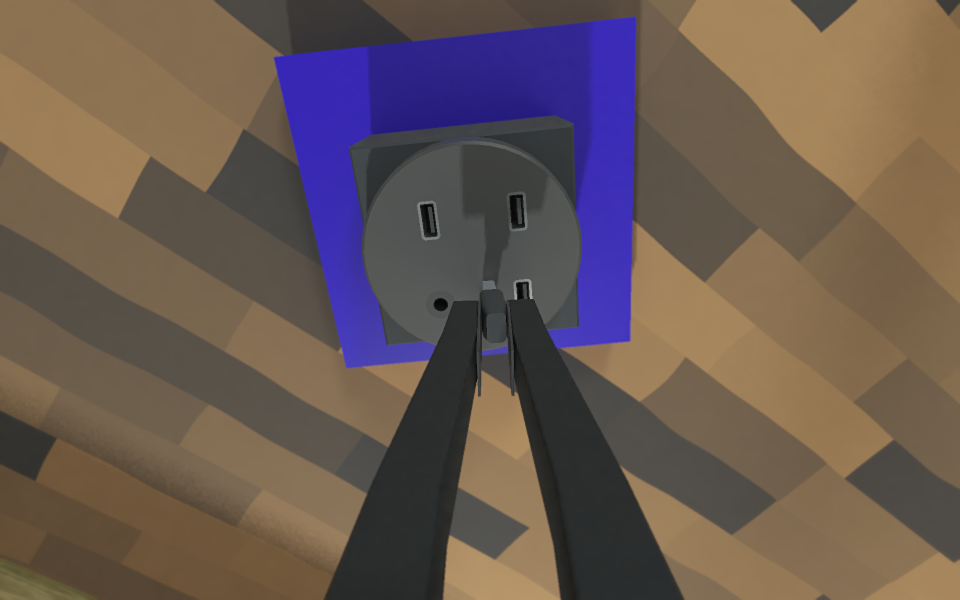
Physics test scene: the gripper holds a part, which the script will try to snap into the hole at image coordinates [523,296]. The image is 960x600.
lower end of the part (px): [488, 295]
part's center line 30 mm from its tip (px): [496, 327]
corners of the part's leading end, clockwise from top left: [482, 280], [493, 280], [494, 309], [483, 310]
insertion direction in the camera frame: [-0.01, -0.40, 0.92]
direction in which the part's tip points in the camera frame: [-0.07, -0.37, 0.93]
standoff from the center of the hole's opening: 1.9 mm
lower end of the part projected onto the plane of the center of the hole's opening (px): [488, 293]
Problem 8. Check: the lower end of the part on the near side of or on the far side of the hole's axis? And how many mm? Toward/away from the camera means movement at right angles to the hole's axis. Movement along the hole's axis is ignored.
near side, 3.6 mm
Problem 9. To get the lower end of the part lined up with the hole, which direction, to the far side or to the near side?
far side
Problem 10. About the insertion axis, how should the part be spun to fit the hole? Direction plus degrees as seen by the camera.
CCW 3.7°
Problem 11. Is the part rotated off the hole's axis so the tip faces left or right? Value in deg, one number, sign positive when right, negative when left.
-3.7
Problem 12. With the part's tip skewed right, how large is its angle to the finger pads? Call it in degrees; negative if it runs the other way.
-5.0
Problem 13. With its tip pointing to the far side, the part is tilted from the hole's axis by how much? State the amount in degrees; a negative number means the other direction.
1.2
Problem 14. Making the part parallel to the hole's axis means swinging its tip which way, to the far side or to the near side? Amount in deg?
near side, 1.2°
